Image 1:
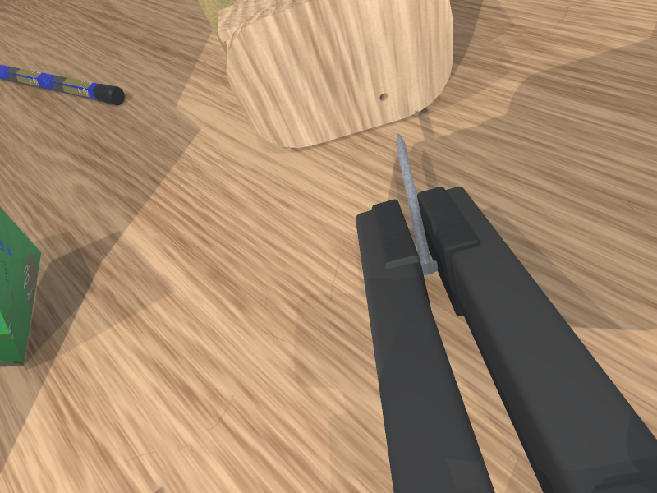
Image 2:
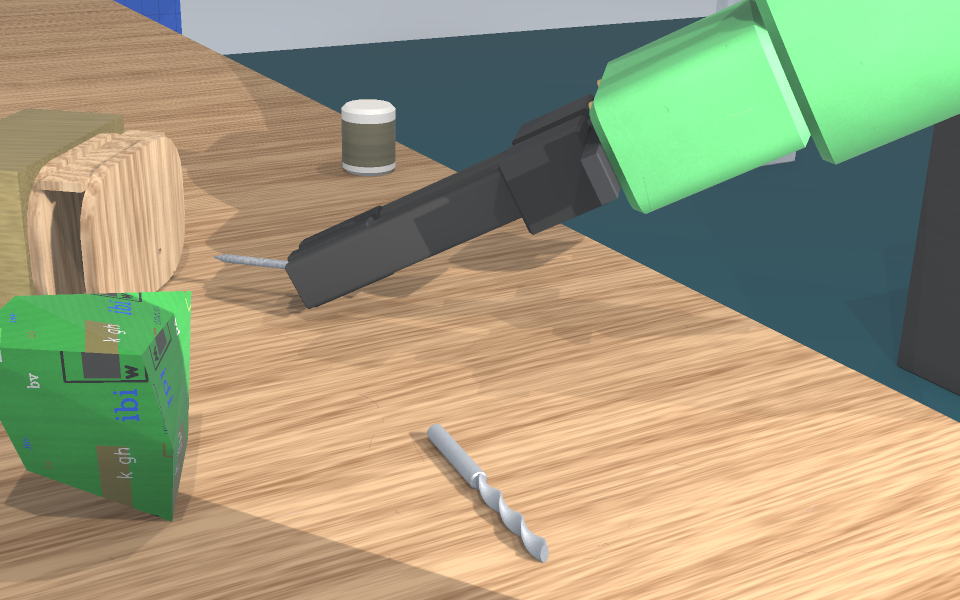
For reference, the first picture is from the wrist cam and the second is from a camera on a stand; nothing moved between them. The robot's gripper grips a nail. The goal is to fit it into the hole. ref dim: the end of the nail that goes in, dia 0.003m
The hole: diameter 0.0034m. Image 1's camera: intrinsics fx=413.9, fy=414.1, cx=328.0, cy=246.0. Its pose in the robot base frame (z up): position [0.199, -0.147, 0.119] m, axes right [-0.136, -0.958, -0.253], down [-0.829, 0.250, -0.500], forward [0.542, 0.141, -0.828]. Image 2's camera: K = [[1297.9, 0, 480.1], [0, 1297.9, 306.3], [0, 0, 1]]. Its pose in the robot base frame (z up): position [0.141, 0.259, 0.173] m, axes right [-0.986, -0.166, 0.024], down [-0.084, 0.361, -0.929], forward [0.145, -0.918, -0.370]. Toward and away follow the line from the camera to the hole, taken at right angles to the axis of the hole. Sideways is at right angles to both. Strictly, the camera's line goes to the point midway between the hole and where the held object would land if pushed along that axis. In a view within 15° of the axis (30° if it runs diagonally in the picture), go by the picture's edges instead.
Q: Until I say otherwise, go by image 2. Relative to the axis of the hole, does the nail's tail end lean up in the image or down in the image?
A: Down
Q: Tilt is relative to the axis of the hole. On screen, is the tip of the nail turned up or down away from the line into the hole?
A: up
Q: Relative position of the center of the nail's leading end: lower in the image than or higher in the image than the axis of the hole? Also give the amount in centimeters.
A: 0.0 cm
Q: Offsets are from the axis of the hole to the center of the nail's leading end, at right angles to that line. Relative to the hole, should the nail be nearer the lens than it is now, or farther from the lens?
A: Nearer
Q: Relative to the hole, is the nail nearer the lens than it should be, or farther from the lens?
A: Farther
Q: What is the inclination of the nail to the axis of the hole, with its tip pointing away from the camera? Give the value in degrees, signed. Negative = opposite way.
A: +4
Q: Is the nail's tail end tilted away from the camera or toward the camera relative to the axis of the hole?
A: Toward
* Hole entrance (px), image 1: (384, 97)
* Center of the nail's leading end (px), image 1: (398, 133)
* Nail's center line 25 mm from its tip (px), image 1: (410, 190)
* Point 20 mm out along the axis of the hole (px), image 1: (396, 134)
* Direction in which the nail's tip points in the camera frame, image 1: [-0.06, -0.85, 0.53]
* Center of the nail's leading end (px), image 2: (213, 256)
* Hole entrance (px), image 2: (159, 253)
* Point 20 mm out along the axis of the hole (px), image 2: (212, 257)
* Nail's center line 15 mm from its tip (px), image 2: (252, 261)
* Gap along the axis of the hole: 2.0 cm
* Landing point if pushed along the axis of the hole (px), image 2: (160, 252)
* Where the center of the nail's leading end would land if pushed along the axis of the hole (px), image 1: (386, 96)
